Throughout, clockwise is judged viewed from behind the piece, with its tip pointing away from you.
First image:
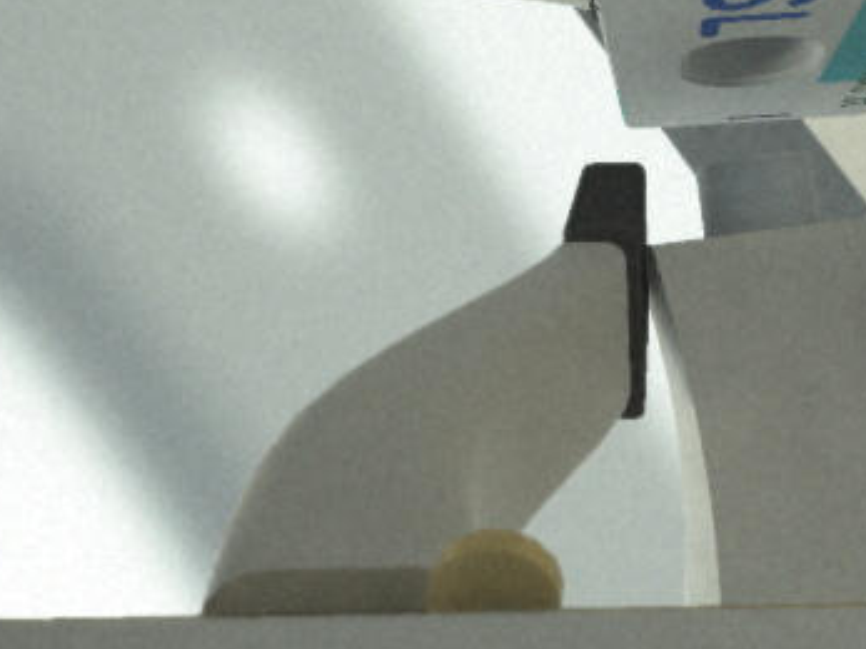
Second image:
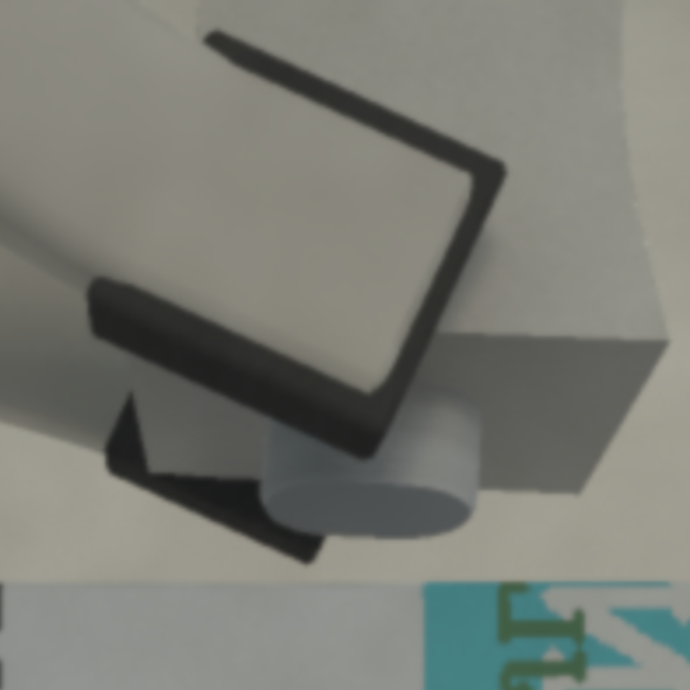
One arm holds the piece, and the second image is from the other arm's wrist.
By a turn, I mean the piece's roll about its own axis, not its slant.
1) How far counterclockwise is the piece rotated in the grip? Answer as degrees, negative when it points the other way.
-6
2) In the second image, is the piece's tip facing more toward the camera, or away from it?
toward
